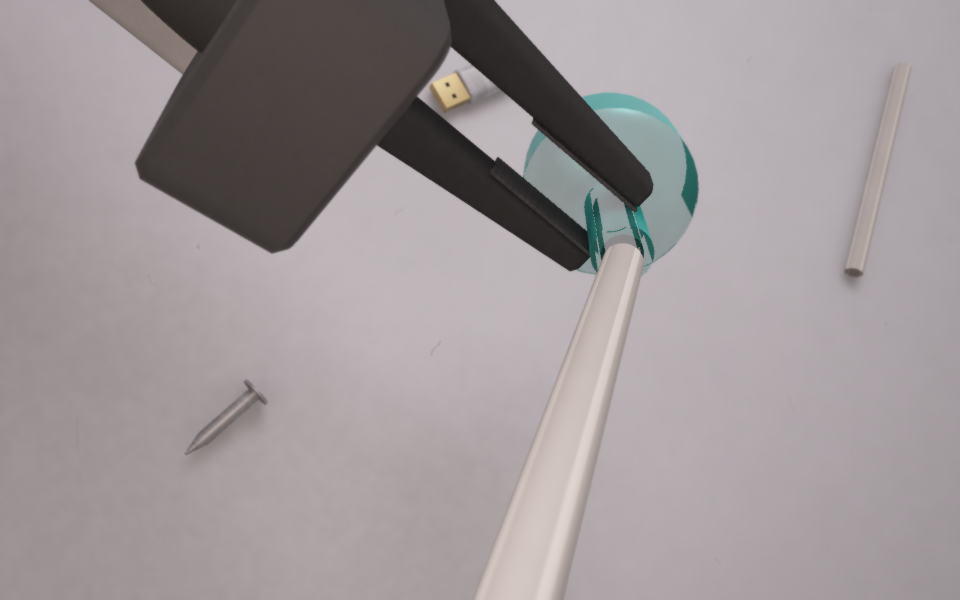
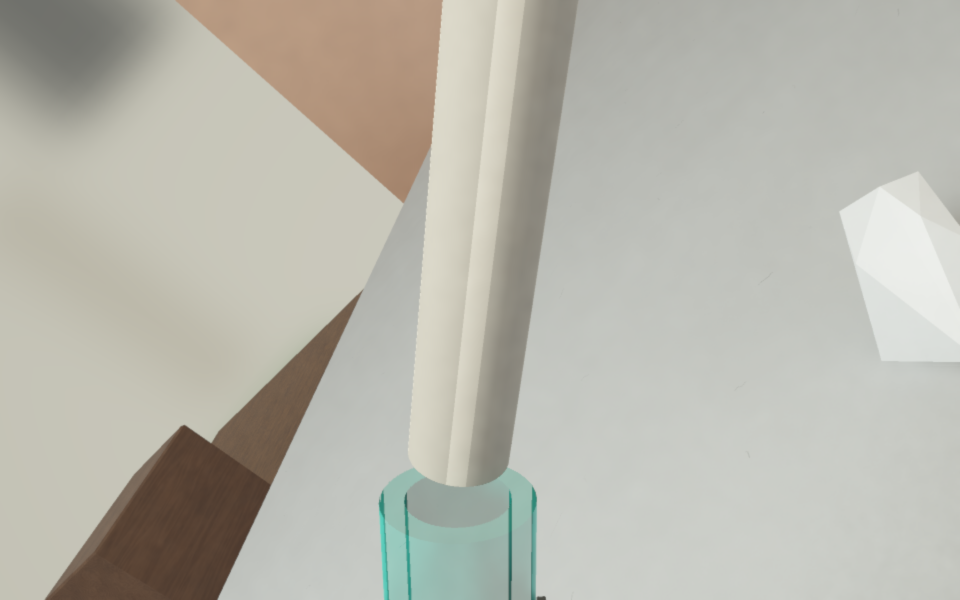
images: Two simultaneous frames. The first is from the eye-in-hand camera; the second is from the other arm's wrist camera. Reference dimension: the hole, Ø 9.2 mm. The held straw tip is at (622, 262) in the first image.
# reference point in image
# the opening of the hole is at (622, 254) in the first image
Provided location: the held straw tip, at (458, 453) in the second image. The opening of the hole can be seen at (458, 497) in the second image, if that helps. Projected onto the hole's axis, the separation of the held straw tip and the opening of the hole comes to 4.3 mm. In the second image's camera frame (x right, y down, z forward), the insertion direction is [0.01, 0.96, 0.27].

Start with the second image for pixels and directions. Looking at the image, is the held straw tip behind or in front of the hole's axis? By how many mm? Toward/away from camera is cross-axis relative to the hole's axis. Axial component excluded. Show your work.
The second image: leading end at (458, 453), hole at (458, 497)
The first image: leading end at (622, 262), hole at (622, 254)
Let g be the gap along the axis, d the offset away from the second image's camera, and s the offset to the right in the second image
s ≈ 0.1 mm
In the second image it looks 3.6 mm out along the axis: 0.86 g + 0.51 d = 3.6
In the first image it looks -0.2 mm across the axis (right is positive): 0.57 d - 0.82 s = -0.2
Solving: g = 4.3 mm, d = -0.2 mm
Answer: in front, 0.2 mm

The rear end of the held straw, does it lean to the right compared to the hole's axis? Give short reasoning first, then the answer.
Leading end at (458, 453)
30 mm back along its center line: (500, 87)
If it were straight, that would be at (451, 79)
The difference has a component of 46.8 px to the right
At about 14.36 px/mm, that's 46.8 / 14.36 = 3.3 mm
Its rear end leans asin(3.3 / 30) = 6° that way, so its leading end points to the left
Answer: yes

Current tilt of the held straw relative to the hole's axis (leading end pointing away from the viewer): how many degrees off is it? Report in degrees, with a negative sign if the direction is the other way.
10
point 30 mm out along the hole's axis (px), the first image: (637, 321)
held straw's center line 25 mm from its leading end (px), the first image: (607, 313)
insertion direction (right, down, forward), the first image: [0.08, -0.45, 0.89]
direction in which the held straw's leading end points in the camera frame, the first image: [0.28, -0.41, 0.87]
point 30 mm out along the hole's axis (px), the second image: (450, 139)
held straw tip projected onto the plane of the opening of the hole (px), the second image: (459, 498)
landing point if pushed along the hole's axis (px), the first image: (621, 254)

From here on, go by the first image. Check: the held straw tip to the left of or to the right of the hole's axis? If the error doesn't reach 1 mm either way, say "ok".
ok
